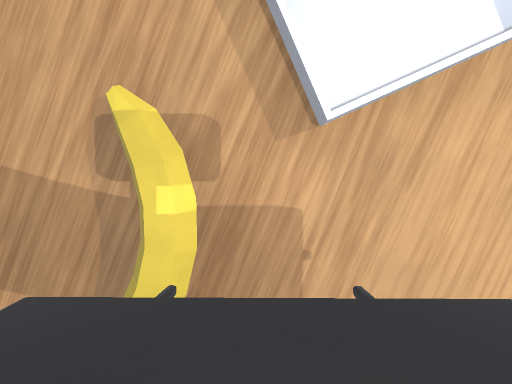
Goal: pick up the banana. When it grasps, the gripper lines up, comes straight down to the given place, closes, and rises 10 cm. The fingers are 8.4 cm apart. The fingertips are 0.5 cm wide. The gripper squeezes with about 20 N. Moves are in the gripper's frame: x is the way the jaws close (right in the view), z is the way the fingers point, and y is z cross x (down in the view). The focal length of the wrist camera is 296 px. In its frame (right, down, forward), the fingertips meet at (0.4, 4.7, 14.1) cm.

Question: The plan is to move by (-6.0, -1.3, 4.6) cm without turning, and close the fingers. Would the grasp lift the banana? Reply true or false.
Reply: true

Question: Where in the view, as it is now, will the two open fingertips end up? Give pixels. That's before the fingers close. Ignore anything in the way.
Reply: (103, 240) and (235, 240)

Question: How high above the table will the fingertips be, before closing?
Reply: 1.2 cm
